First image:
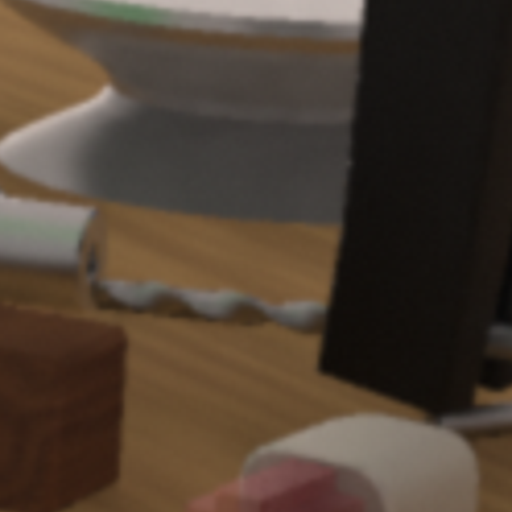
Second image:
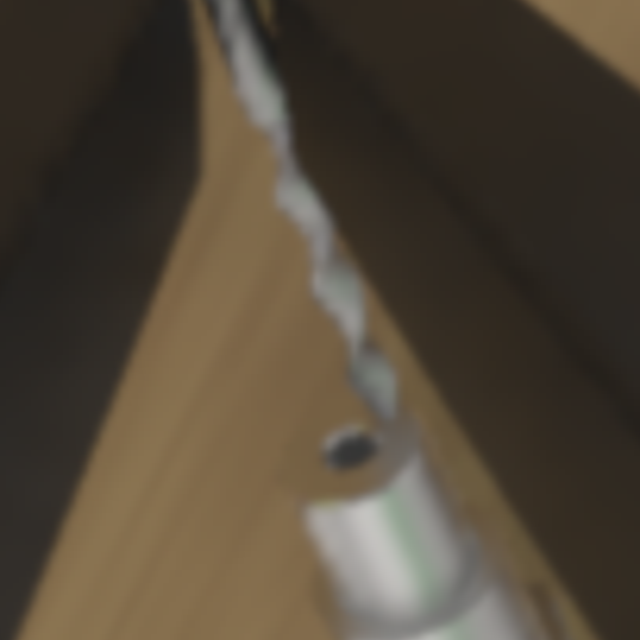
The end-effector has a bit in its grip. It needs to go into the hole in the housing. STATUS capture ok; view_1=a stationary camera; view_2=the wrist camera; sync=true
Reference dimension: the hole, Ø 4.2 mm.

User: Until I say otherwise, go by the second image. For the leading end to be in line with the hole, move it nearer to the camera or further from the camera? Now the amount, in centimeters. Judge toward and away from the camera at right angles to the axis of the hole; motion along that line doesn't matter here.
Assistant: nearer, 0.20 cm

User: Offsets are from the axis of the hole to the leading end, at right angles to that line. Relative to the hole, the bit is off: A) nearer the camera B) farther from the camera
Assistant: B

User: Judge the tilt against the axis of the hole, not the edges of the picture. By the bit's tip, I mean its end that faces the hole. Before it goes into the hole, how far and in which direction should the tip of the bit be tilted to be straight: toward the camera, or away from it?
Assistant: 2° toward the camera

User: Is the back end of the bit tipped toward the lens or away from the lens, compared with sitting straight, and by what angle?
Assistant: Toward the lens, 2°

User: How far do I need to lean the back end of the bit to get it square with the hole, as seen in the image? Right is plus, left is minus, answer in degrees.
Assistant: -2°

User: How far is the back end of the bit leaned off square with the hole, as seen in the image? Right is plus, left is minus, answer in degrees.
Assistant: 2°
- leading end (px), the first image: (93, 290)
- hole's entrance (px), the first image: (93, 262)
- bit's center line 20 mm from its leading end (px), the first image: (261, 311)
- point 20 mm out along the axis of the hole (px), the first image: (262, 284)
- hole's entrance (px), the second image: (350, 448)
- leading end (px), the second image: (380, 405)
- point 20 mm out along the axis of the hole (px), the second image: (264, 259)
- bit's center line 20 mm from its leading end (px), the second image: (309, 215)
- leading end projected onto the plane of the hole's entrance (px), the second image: (385, 415)
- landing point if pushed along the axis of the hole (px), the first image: (84, 289)

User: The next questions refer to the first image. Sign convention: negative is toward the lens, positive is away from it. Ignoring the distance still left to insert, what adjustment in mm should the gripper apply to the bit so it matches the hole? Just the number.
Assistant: 2.4
